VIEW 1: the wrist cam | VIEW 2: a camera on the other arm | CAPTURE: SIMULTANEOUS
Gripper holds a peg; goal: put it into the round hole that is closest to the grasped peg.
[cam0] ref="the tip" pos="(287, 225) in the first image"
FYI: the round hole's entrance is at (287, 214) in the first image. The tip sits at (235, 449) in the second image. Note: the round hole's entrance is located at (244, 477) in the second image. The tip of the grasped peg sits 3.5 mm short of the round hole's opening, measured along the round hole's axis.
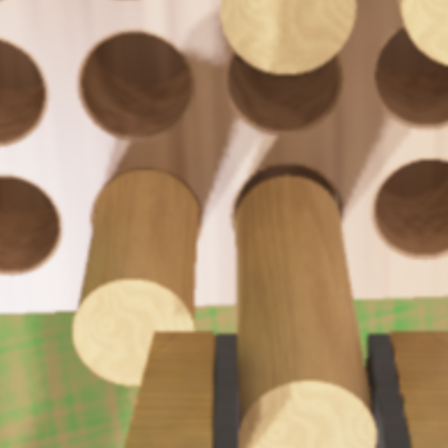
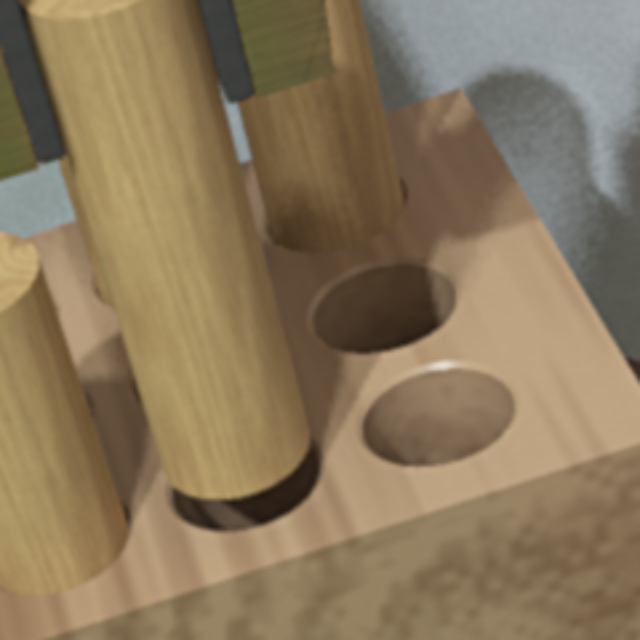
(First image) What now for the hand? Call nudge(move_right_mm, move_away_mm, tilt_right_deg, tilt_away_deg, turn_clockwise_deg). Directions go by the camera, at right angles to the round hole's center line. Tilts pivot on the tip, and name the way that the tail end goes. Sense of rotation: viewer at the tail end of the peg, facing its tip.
nudge(0.0, 0.1, 0, 0, 0)
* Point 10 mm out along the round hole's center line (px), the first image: (289, 247)
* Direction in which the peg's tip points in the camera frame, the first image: [-0.01, -0.49, 0.87]
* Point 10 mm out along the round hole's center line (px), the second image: (220, 396)
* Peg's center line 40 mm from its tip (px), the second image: (135, 92)
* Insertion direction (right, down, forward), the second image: [0.30, 0.70, 0.64]
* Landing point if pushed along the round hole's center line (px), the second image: (243, 477)
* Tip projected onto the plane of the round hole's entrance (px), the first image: (286, 214)
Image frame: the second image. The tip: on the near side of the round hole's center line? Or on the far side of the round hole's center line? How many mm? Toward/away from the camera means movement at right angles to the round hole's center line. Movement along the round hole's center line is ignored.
Far side, 0.1 mm
